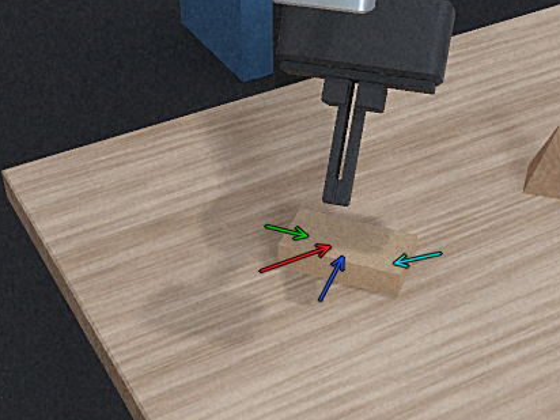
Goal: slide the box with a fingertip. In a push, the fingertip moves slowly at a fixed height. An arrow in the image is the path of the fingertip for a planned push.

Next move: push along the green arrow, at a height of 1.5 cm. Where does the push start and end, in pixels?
From (266, 226) to (306, 235)

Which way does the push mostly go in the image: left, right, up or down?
right

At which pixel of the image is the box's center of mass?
(347, 251)

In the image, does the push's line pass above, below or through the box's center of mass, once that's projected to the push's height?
Through it

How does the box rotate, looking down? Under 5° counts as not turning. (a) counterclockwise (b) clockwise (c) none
c
